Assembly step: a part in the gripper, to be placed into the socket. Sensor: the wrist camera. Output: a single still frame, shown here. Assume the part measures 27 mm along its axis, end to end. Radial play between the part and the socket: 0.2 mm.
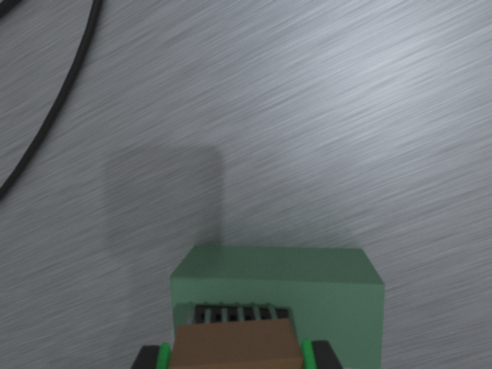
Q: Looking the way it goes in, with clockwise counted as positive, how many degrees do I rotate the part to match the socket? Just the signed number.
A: -2
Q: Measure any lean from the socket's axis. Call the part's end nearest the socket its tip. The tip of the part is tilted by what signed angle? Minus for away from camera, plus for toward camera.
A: -5°
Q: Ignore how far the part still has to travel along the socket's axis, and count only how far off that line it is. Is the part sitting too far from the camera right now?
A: No
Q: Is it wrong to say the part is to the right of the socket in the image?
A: Yes
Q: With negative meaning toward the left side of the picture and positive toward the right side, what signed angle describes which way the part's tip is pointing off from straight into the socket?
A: -12°
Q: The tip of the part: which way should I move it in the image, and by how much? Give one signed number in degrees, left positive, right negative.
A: -12°
